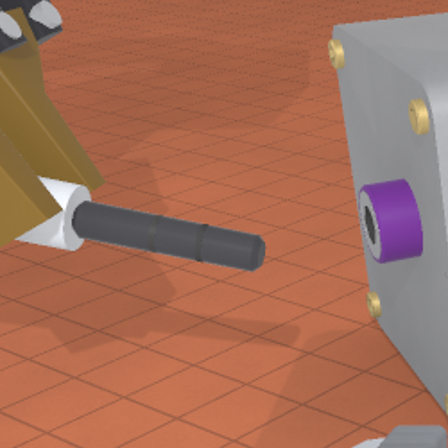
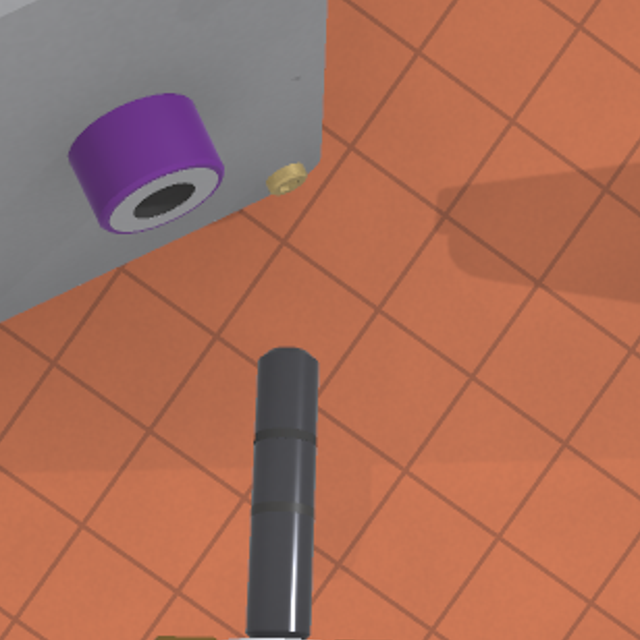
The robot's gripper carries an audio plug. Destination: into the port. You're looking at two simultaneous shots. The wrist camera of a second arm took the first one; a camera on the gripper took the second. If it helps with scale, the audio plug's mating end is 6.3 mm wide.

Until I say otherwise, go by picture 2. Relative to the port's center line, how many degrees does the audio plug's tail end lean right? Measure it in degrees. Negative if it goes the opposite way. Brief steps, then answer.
Leading end at [288, 355]
20 mm back along its center line: [281, 543]
If it were straight, that would be at [371, 528]
The difference has a component of 86.6 px left
At about 9.83 px/mm, that's 86.6 / 9.83 = 8.8 mm
Its tail end leans asin(8.8 / 20) = 26° that way, so its leading end points right
Answer: -26

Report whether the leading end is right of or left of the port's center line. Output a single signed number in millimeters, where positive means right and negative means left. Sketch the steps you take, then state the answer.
Leading end at [288, 355], port at [164, 200]
Gap along the axis ≈ 19.8 mm
Pushed straight in, it lands at [205, 181]
Its miss has a component of 45.7 px right
Scale that way ≈ 9.72 px/mm
Offset = 45.7 / 9.72 = 4.7 mm
Answer: 4.7

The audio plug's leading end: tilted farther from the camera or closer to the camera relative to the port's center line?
Farther

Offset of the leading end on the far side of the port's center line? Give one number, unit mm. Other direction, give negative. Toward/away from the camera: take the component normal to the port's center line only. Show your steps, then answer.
Picture 2: leading end at [288, 355], port at [164, 200]
Picture 1: leading end at [261, 254], port at [370, 225]
Let g be the gap along the axis, d the offset away from picture 2's camera, and s the offset to the right in picture 2
s ≈ 4.7 mm
In picture 2 it looks 18.7 mm out along the axis: 0.94 g + 0.33 d - 0.01 s = 18.7
In picture 1 it looks 1.6 mm across the axis (down is positive): 0.95 d + 0.31 s = 1.6
Solving: g = 19.9 mm, d = 0.2 mm
Answer: 0.2
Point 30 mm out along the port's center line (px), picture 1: [193, 256]
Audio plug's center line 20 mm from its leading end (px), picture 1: [139, 230]
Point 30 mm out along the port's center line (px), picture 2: [290, 463]
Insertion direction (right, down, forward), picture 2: [-0.43, -0.90, -0.03]
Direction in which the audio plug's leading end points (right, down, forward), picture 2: [0.03, -0.98, 0.21]
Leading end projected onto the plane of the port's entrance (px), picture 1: [377, 233]
